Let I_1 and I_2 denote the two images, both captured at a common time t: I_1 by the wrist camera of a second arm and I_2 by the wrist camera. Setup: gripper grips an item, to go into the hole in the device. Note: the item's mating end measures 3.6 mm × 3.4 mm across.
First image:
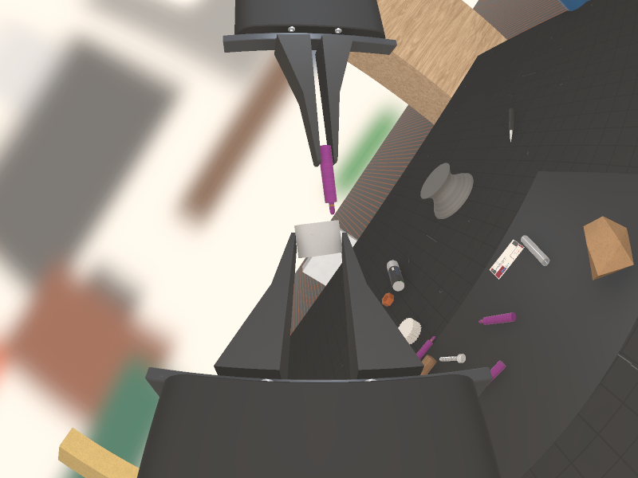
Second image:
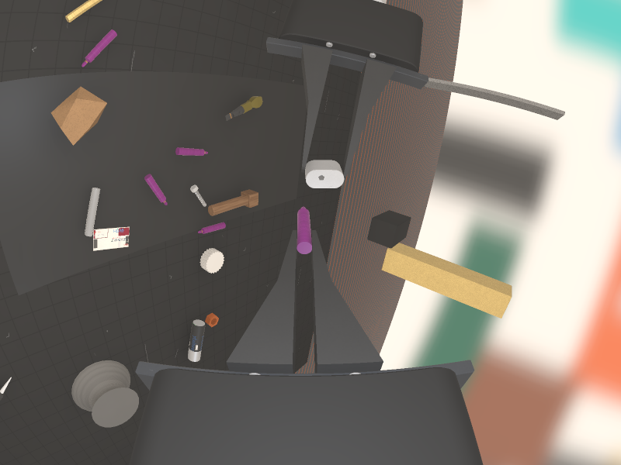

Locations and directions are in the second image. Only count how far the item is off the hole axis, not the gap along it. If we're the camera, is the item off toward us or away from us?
away from us
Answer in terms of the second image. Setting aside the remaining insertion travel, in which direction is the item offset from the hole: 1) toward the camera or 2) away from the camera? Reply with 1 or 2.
2
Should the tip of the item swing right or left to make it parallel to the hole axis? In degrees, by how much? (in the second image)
left, 1°
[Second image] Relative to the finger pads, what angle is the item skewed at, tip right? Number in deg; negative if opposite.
-1
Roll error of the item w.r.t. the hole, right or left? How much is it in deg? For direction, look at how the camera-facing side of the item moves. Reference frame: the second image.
Unclear from this view: probably between 8° left and 41° right. A closer look or another angle would help.
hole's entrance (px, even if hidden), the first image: [321, 222]
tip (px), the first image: [332, 214]
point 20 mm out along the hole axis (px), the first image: [316, 188]
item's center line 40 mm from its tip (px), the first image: [325, 154]
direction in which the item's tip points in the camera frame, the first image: [0.12, 0.99, 0.01]
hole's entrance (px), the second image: [321, 177]
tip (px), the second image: [303, 207]
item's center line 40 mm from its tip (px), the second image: [304, 242]
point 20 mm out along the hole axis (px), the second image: [324, 190]
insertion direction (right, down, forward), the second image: [-0.05, -0.56, 0.83]
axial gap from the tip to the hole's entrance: 5 mm
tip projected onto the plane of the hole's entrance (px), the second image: [303, 204]
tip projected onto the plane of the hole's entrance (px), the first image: [333, 221]
